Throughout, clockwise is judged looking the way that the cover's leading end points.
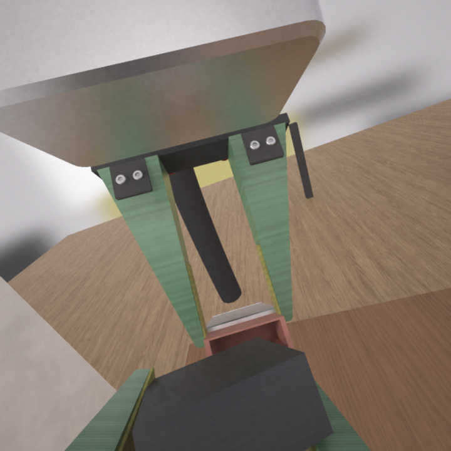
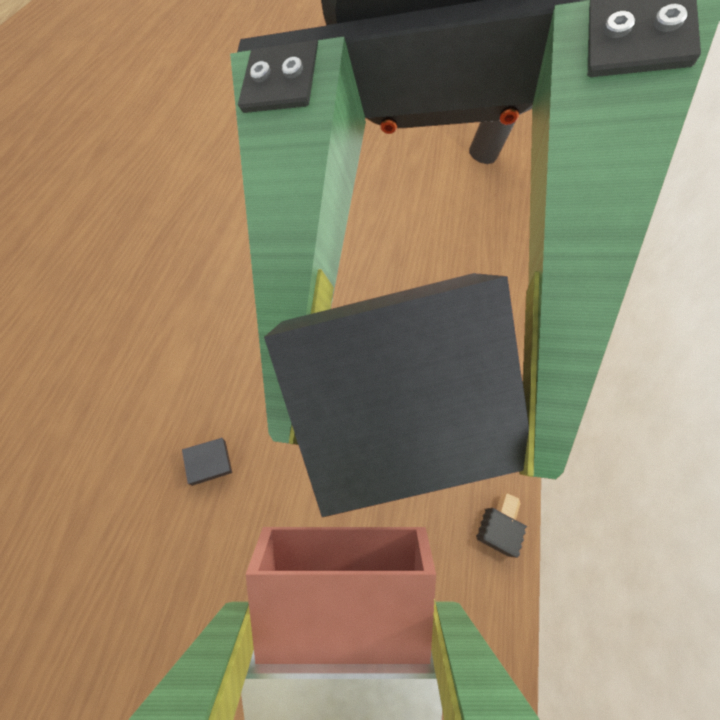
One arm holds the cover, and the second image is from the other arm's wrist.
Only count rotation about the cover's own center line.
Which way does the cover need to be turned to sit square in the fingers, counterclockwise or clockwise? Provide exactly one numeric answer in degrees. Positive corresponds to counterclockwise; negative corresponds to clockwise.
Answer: -17
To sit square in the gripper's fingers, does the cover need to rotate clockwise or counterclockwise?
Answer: Clockwise
